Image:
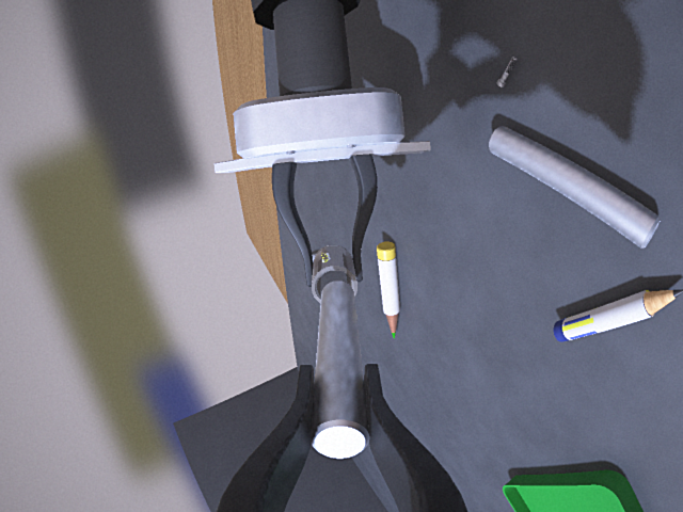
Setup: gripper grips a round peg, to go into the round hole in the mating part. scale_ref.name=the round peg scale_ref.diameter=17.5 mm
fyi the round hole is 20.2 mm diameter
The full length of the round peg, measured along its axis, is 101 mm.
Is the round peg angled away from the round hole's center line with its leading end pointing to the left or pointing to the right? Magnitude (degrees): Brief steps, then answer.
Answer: Leading end at (337, 294)
50 mm back along its center line: (338, 348)
If it were straight, that would be at (341, 347)
The difference has a component of 3.1 px to the left
At about 2.46 px/mm, that's 3.1 / 2.46 = 1.3 mm
Its rear end leans asin(1.3 / 50) = 1° that way, so its leading end points to the right
=> 1° right
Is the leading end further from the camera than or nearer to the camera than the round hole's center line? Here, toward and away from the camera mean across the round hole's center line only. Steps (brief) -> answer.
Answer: Leading end at (337, 294), round hole at (334, 287)
Gap along the axis ≈ 12.4 mm
Pushed straight in, it lands at (337, 285)
Its miss has a component of 2.2 px nearer to the camera
Scale that way ≈ 1.62 px/mm
Offset = 2.2 / 1.62 = 1.4 mm
=> nearer
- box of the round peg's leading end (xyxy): [324, 282, 351, 306]
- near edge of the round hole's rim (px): (333, 270)
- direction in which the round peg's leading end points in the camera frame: [-0.01, -0.34, 0.94]
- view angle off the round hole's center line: 25°
